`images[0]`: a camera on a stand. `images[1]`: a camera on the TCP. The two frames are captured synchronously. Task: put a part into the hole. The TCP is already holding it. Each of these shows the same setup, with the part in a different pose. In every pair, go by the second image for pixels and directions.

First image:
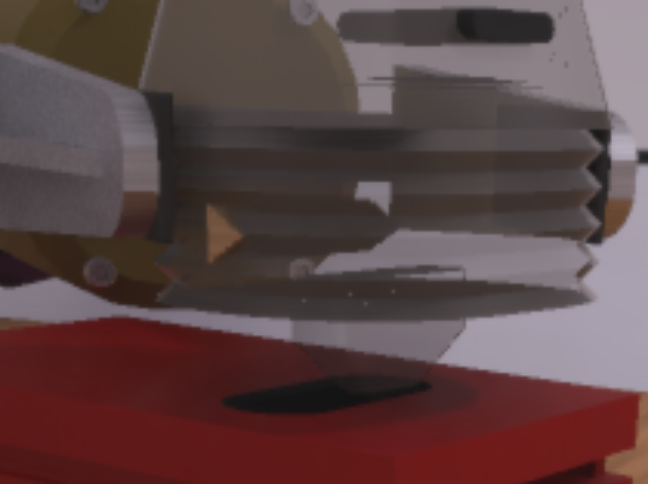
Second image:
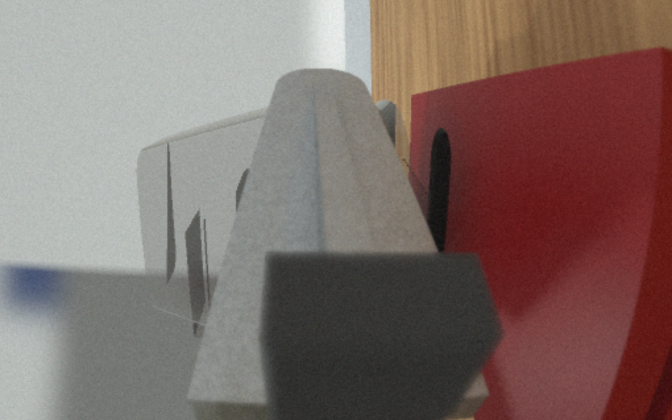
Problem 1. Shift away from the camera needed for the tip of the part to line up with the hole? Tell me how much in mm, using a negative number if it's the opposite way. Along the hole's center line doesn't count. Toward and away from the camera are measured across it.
-6

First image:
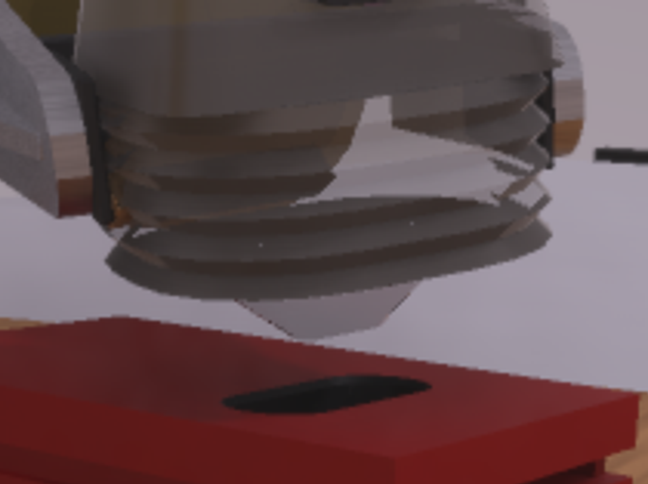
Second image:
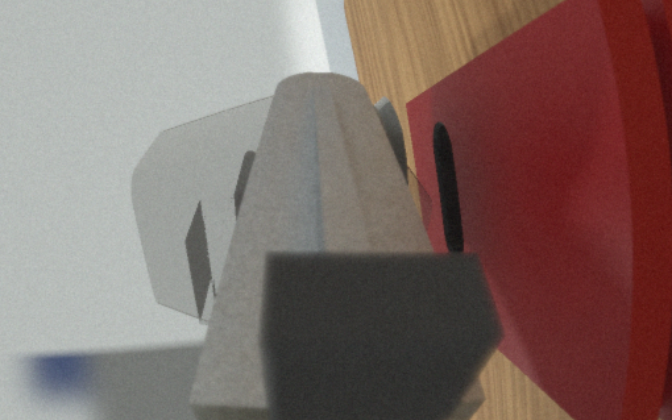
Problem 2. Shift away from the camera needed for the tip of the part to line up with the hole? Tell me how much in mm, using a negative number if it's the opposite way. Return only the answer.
2
